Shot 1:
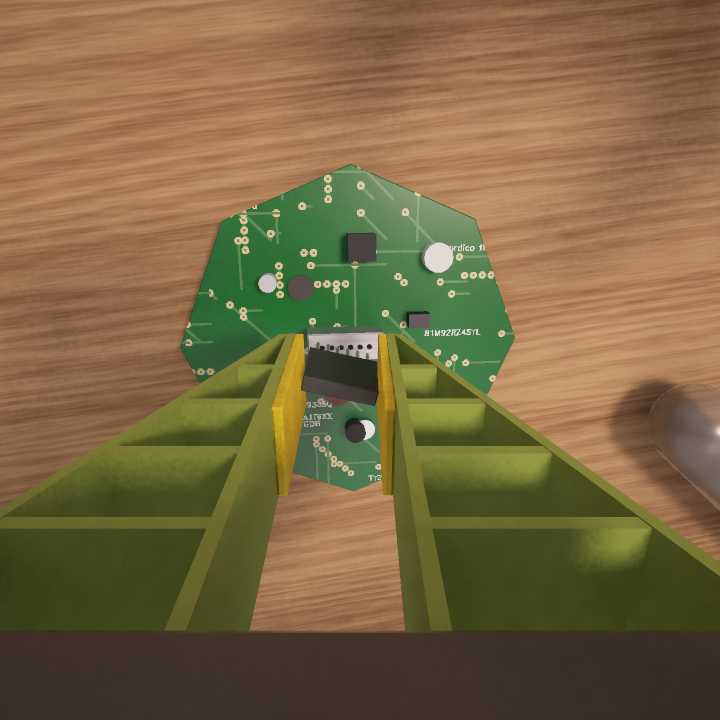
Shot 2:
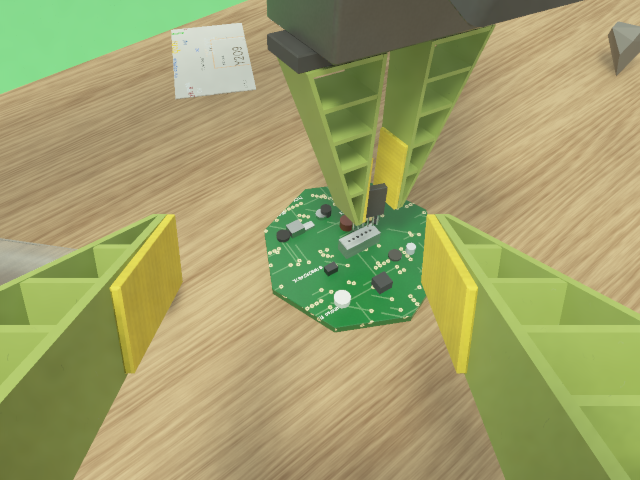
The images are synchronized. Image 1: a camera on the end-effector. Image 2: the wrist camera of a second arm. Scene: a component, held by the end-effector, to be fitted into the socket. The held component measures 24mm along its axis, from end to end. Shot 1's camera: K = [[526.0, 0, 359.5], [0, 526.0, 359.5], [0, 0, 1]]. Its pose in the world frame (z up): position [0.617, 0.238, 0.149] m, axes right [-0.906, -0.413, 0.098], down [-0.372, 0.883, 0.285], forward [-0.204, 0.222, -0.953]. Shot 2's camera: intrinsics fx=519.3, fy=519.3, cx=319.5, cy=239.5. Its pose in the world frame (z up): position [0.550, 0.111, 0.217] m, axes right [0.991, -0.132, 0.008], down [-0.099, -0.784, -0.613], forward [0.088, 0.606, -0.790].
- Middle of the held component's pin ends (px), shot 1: [343, 349]
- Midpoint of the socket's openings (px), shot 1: [345, 347]
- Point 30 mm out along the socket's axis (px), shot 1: [355, 384]
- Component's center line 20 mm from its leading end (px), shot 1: [340, 383]
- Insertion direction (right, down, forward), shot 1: [-0.10, -0.29, 0.95]
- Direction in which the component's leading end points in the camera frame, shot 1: [0.00, -0.39, 0.92]
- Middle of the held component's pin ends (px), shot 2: [365, 227]
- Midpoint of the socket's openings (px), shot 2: [359, 235]
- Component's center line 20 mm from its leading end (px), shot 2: [369, 195]
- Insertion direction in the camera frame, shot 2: [-0.01, 0.61, 0.79]
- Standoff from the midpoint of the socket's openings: 7.8 mm
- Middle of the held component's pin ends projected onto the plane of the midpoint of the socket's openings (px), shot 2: [363, 236]
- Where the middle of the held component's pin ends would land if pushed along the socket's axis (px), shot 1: [341, 341]
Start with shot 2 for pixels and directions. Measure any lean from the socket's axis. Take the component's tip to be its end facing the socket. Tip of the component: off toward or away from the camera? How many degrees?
Toward, 8.3°
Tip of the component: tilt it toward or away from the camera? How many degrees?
Away, 8.3°
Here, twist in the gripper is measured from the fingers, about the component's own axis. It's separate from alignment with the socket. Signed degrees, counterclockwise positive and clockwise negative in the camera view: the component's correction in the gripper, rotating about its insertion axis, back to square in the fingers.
13.3°
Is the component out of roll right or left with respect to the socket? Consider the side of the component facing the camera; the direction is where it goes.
Left
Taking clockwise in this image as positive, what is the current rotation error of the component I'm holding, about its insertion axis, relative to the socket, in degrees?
+13.3°
